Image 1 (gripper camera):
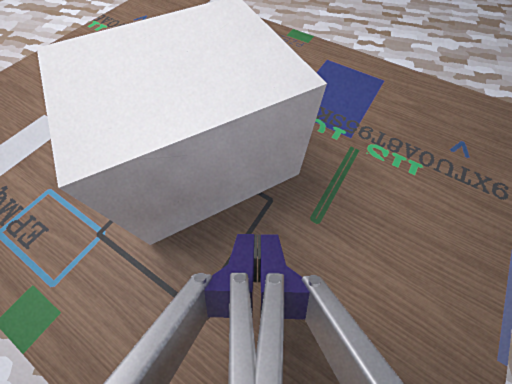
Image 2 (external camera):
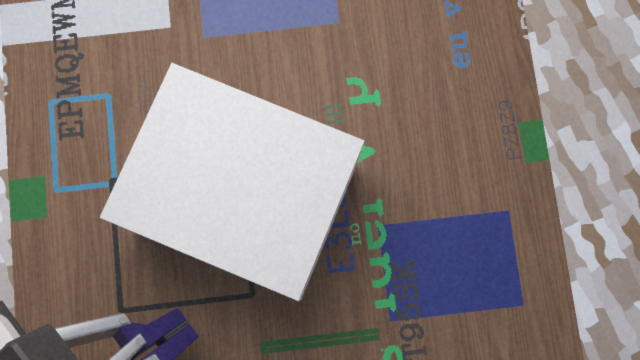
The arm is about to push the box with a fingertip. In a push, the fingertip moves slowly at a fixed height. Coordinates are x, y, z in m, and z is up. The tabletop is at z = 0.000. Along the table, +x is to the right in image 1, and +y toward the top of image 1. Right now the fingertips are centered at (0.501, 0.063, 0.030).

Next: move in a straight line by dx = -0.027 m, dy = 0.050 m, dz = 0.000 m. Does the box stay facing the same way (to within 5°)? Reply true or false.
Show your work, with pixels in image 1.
The push goes from (257, 246) to (214, 165).
In image 1, it goes mostly up.
The center of mass is at (192, 122). Projected to the push's height, it's at (196, 133).
The push's line passes through the center of mass.
Pushing up, through the center of mass, slides it with almost no turn.
Answer: true
